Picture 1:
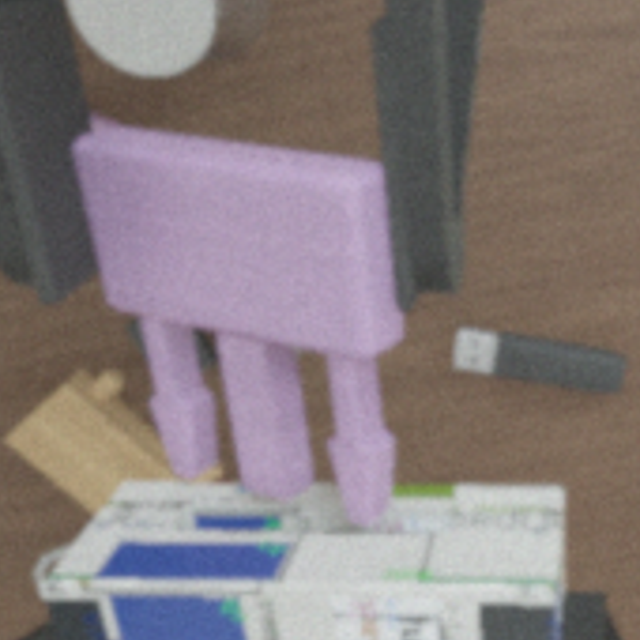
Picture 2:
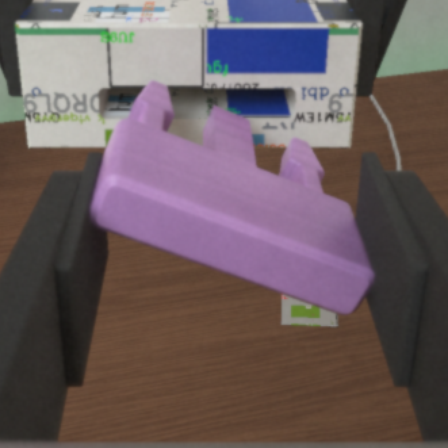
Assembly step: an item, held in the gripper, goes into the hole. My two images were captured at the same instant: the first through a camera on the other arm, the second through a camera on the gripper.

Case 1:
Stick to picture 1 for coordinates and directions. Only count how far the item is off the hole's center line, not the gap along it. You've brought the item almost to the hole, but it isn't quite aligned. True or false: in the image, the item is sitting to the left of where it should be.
True
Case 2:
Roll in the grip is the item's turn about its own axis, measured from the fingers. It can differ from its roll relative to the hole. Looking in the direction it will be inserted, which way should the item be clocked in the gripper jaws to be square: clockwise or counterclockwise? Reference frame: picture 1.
Counterclockwise
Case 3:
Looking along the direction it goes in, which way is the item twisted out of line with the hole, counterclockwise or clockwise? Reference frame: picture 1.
It's twisted 23° clockwise out of line.
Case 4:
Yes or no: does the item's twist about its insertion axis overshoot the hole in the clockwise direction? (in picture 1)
Yes
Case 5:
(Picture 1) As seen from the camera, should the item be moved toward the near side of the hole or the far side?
near
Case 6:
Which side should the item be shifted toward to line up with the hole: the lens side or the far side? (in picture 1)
the lens side
